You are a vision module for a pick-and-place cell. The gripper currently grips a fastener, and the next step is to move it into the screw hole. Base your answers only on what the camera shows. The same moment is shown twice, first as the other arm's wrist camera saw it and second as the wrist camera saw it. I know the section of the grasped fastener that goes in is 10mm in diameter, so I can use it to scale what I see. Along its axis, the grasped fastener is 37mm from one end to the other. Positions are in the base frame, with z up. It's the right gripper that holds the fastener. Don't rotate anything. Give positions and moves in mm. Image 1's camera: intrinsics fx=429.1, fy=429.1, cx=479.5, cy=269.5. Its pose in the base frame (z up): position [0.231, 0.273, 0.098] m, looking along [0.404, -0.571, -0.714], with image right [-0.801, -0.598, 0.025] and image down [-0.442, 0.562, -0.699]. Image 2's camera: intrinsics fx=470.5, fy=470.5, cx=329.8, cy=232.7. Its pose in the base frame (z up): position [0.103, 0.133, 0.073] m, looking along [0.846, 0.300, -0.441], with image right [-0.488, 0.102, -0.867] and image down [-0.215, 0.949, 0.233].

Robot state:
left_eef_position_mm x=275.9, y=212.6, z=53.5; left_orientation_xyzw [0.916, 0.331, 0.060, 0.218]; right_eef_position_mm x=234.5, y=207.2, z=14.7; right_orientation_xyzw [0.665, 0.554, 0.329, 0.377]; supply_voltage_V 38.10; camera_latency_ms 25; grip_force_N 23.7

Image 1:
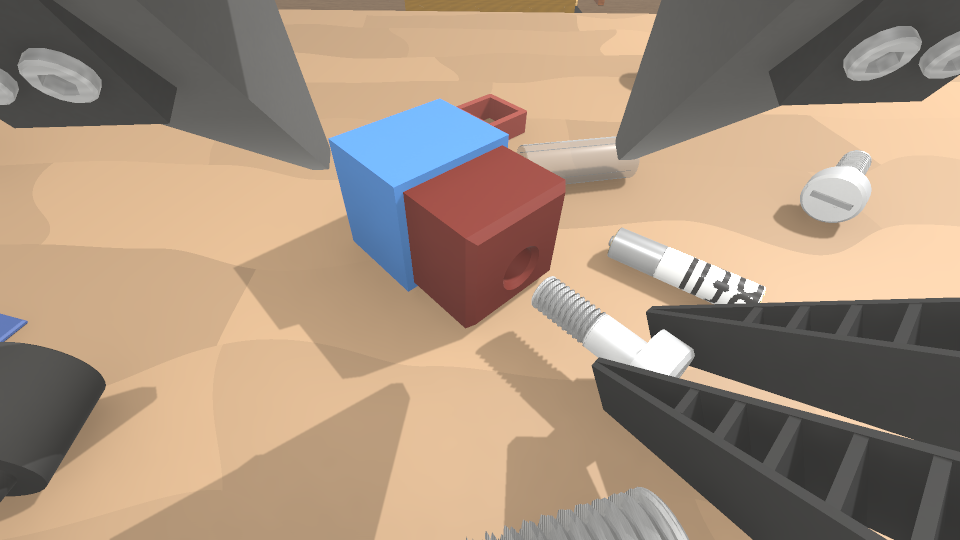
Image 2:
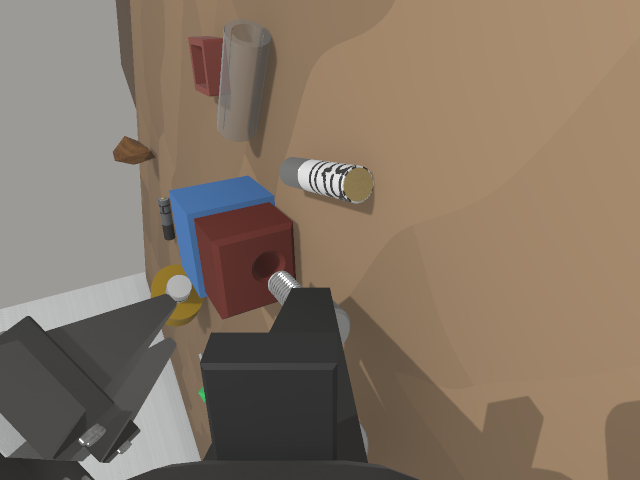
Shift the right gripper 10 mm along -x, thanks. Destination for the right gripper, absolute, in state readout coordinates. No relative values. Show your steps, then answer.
Now at x=234.5, y=207.2, z=14.7
Move by x=-10.0, y=0.0, z=0.0
x: 234.5 - 10.0 = 224.5
y: 207.2 + 0.0 = 207.2
z: 14.7 + 0.0 = 14.7
Answer: x=224.5, y=207.2, z=14.7
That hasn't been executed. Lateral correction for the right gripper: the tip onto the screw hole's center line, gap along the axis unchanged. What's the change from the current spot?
x=-0.3, y=-1.8, z=0.1
